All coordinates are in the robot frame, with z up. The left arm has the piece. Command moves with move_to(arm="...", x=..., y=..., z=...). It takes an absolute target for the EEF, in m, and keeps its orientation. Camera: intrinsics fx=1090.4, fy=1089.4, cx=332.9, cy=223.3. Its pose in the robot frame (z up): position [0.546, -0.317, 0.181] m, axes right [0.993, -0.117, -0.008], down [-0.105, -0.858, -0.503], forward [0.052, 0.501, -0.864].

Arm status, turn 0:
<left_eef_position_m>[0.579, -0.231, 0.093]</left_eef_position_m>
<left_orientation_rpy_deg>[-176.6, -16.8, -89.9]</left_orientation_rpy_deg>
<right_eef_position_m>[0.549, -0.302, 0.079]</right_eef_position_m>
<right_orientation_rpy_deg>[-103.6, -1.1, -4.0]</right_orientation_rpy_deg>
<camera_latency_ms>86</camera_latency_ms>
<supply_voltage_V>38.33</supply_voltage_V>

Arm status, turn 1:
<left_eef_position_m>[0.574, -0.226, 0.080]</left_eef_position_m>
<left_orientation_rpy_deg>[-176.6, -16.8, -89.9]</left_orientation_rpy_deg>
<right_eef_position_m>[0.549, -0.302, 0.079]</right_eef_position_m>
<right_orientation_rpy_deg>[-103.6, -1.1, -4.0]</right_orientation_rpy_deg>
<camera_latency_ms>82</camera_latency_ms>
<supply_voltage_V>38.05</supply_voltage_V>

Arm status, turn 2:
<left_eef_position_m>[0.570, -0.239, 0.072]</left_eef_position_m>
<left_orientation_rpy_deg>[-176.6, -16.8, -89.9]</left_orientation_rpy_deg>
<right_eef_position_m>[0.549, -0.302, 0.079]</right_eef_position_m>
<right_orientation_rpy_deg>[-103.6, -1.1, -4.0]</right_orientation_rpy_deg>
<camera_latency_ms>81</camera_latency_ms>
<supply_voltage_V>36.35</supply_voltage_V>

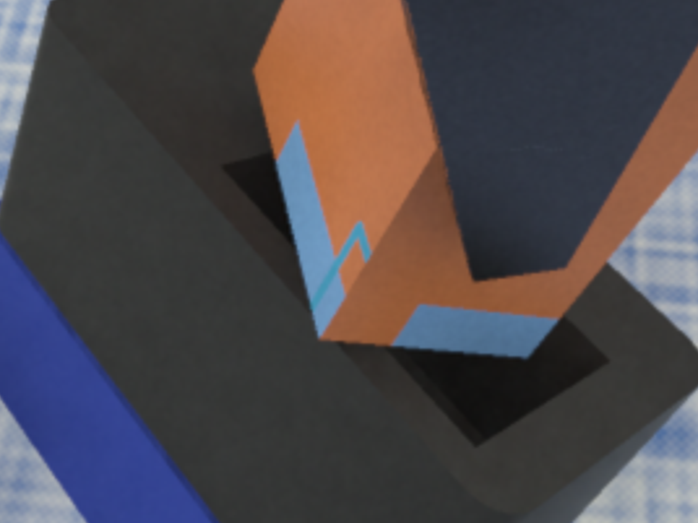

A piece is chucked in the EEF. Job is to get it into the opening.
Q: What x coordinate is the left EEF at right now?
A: 0.570 m
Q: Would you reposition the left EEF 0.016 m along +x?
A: move_to(arm="left", x=0.586, y=-0.239, z=0.072)
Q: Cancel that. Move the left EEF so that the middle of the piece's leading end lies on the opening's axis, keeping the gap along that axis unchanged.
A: move_to(arm="left", x=0.575, y=-0.246, z=0.072)
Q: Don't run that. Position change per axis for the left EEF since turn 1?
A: [-0.004, -0.013, -0.008]
